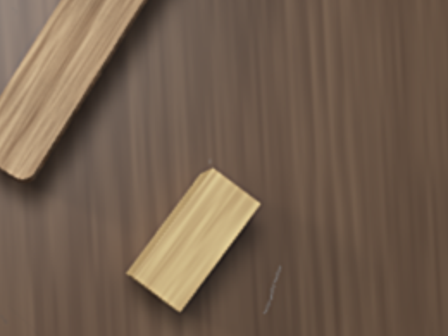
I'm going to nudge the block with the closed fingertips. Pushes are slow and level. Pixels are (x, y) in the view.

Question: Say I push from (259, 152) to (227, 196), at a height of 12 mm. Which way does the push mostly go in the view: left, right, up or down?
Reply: down

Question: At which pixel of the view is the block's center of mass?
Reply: (190, 240)

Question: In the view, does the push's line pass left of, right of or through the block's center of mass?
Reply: Through it

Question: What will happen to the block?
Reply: It slides along with almost no turn.
